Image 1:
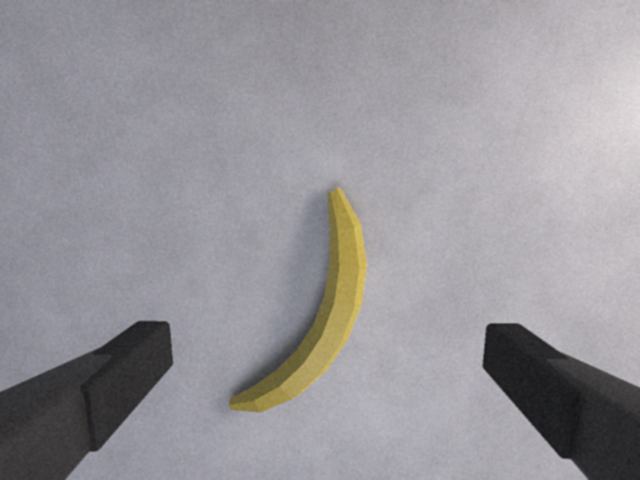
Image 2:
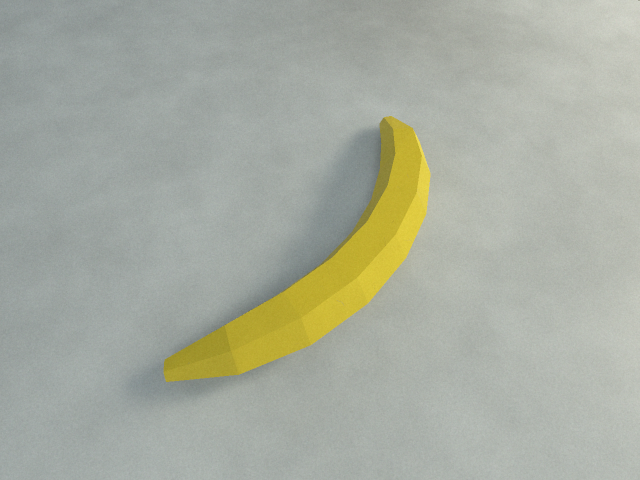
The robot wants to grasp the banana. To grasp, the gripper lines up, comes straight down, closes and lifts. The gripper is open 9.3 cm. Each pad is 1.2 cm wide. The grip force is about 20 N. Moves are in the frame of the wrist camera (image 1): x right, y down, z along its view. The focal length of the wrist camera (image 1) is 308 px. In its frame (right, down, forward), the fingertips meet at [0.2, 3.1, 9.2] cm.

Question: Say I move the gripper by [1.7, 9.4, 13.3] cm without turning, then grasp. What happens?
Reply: A finger hits the banana on the way in.

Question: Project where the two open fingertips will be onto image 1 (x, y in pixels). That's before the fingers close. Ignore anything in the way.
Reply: [282, 410] and [409, 412]

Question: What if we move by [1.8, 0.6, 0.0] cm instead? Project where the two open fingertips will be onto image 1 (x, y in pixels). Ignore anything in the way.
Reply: [231, 363] and [543, 366]

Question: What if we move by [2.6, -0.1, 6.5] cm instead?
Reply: [283, 299] and [466, 300]

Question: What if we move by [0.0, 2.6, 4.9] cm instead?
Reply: [223, 363] and [426, 365]

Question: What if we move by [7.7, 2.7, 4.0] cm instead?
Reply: [393, 373] and [612, 376]

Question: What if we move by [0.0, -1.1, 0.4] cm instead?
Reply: [179, 305] and [475, 306]

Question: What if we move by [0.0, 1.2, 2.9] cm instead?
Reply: [207, 350] and [443, 352]
